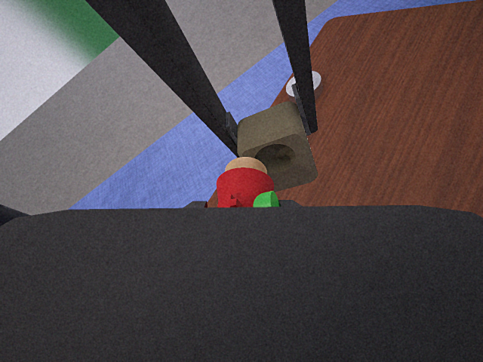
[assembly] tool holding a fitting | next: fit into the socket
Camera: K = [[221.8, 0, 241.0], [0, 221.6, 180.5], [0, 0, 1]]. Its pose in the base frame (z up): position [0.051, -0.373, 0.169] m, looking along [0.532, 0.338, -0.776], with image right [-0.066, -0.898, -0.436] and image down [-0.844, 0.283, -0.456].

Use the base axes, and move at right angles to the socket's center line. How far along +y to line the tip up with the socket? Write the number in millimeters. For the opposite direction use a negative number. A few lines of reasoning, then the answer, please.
Move right ≈ 13.3 mm, along [-0.04, -0.95, -0.32]
Move to the far side ≈ 2.1 mm, along [-0.12, 0.33, -0.94]
y: 13.3 × -0.95 + 2.1 × 0.33 = -11.9 mm
=> -11.9

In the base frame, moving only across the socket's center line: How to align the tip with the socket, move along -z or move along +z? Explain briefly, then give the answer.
Move right ≈ 13.3 mm, along [-0.04, -0.95, -0.32]
Move to the far side ≈ 2.1 mm, along [-0.12, 0.33, -0.94]
z: 13.3 × -0.32 + 2.1 × -0.94 = -6.2 mm
=> -z

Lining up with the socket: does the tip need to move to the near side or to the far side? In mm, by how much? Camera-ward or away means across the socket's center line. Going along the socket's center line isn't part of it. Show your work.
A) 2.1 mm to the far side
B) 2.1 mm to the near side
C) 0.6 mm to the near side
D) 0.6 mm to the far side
Tip at (246, 170), socket at (274, 159)
Gap along the axis ≈ 7.2 mm
Pushed straight in, it lands at (245, 159)
Its miss has a component of 3.2 px to the near side
Scale that way ≈ 1.52 px/mm
Offset = 3.2 / 1.52 = 2.1 mm
=> A

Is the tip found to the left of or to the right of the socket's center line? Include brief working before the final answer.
Tip at (246, 170), socket at (274, 159)
Gap along the axis ≈ 7.2 mm
Pushed straight in, it lands at (245, 159)
Its miss has a component of 28.9 px left
Scale that way ≈ 2.18 px/mm
Offset = 28.9 / 2.18 = 13.3 mm
=> left

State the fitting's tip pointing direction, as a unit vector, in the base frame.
[0.99, -0.07, -0.14]

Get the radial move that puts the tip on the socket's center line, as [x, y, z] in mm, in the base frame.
[-0.8, -11.9, -6.3]

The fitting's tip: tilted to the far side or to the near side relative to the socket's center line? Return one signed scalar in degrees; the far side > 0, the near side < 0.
-1
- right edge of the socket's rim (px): (295, 157)
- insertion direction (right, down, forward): [-0.01, -0.78, 0.63]
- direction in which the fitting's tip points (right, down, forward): [0.06, -0.79, 0.61]
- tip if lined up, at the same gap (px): (276, 171)
